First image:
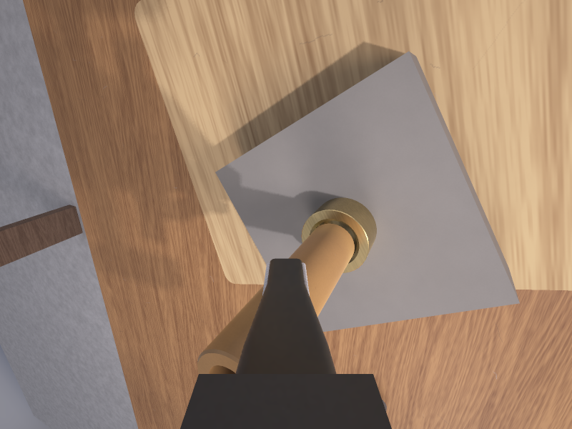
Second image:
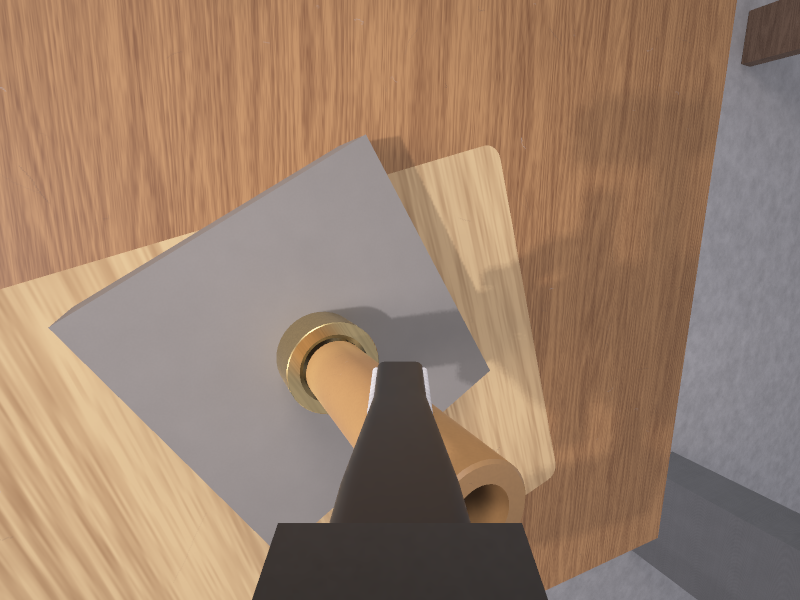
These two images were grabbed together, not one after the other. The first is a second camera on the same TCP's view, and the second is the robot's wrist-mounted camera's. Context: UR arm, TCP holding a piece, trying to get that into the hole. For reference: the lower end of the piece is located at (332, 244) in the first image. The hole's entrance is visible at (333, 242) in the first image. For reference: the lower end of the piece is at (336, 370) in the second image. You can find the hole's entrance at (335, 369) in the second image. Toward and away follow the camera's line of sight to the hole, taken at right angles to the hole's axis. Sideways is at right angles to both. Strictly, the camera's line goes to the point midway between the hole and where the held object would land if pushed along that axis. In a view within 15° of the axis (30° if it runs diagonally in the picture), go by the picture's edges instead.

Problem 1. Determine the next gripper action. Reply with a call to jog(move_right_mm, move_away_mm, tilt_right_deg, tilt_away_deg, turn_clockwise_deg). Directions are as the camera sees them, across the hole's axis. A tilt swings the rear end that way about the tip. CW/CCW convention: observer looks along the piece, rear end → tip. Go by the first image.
jog(0.0, 0.0, 0, 0, 0)
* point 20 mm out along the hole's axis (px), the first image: (322, 257)
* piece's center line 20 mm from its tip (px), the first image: (321, 259)
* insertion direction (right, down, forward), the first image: [0.44, -0.35, 0.83]
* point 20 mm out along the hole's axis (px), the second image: (349, 383)
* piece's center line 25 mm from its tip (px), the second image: (355, 390)
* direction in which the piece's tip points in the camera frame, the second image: [-0.44, -0.17, 0.88]
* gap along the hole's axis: 2.5 mm
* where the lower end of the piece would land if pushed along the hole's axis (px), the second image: (335, 369)
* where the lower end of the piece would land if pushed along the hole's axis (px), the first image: (333, 242)
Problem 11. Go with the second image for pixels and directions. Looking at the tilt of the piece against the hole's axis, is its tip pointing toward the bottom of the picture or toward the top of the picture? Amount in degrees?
0°
